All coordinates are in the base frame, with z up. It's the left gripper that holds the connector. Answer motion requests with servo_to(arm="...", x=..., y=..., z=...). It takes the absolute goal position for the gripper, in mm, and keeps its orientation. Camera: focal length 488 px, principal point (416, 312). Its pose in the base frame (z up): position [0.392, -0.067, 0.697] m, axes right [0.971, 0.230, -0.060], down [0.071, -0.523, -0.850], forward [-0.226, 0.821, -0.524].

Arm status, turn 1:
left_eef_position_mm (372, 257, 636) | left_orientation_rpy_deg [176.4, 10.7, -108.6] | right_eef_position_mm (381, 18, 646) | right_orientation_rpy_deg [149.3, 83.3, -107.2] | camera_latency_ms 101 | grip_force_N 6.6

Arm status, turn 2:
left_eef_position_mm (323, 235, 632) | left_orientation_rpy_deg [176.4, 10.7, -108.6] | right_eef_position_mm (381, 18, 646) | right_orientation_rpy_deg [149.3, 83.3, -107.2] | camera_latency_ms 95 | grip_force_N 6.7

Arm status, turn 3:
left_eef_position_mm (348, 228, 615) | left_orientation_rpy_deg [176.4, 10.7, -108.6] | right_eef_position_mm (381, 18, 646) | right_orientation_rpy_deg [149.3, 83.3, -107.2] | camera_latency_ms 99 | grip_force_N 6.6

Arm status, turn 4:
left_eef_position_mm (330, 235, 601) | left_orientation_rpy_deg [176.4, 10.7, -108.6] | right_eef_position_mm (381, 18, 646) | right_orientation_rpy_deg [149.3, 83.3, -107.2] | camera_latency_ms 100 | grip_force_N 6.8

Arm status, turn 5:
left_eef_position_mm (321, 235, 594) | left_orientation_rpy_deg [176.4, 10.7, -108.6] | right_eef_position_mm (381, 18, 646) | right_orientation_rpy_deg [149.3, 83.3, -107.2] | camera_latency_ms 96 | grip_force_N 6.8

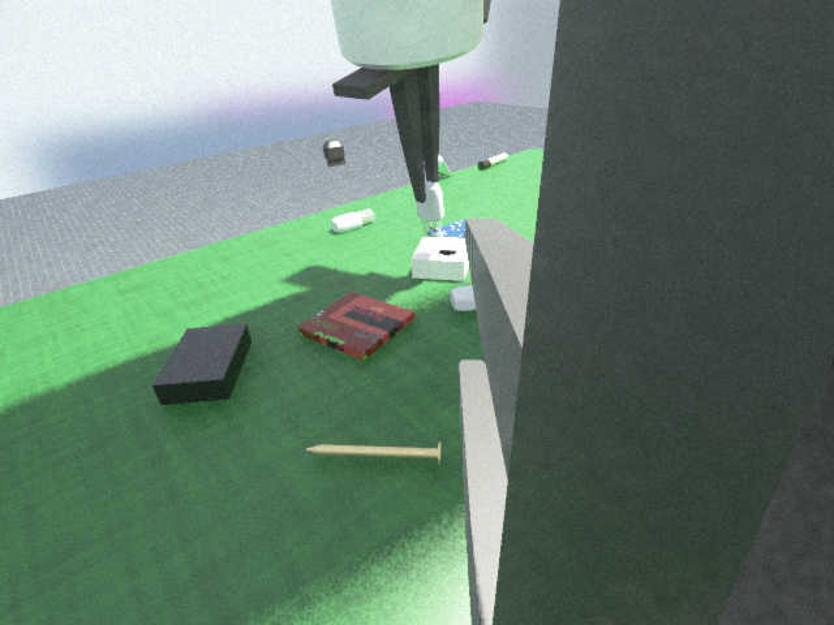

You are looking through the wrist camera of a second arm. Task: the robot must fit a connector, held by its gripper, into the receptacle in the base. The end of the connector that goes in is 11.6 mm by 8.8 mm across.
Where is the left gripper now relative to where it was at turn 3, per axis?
(-27, 7, -21)
